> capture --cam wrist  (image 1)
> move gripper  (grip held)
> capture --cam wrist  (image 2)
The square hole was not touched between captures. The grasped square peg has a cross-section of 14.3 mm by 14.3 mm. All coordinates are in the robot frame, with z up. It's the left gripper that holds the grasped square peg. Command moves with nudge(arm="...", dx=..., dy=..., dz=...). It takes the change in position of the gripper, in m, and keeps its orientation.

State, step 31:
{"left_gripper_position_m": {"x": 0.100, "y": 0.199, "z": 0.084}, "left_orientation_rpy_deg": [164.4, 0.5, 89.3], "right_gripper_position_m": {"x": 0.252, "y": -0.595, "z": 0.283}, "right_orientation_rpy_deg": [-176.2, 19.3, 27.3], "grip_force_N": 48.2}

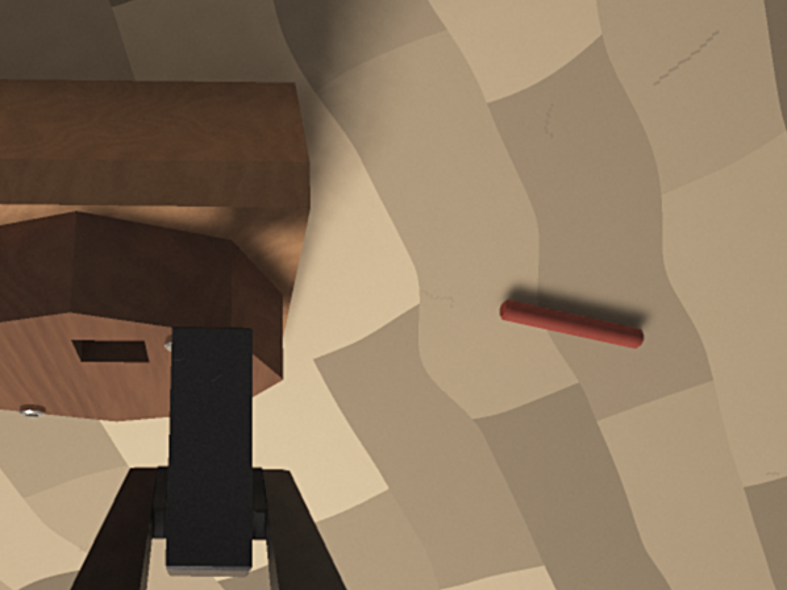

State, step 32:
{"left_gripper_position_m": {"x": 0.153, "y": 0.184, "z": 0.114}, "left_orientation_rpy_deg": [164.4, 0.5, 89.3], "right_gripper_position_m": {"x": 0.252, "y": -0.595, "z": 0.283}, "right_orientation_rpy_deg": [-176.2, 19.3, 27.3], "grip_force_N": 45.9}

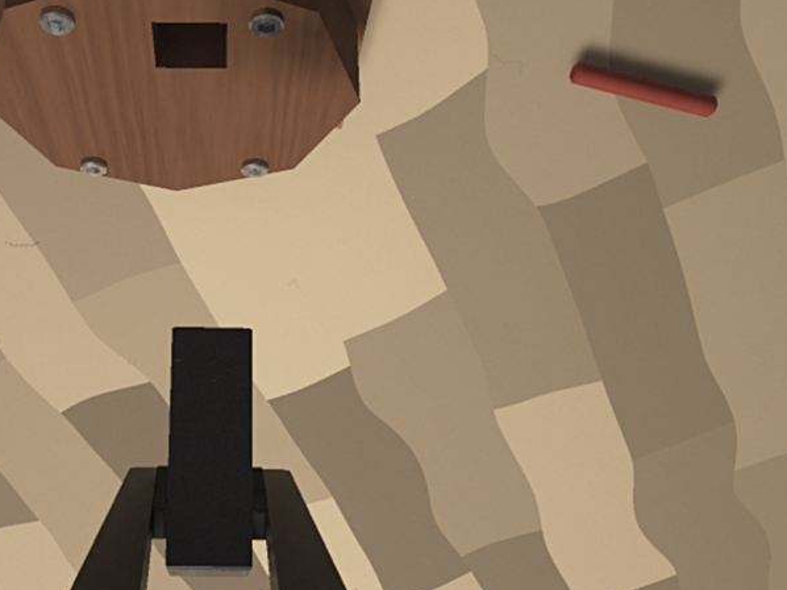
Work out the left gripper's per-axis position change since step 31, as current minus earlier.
{"x": 0.053, "y": -0.015, "z": 0.030}
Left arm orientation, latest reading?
[164.4, 0.5, 89.3]
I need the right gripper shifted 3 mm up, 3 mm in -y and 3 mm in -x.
nudge(arm="right", dx=-0.003, dy=-0.003, dz=0.003)
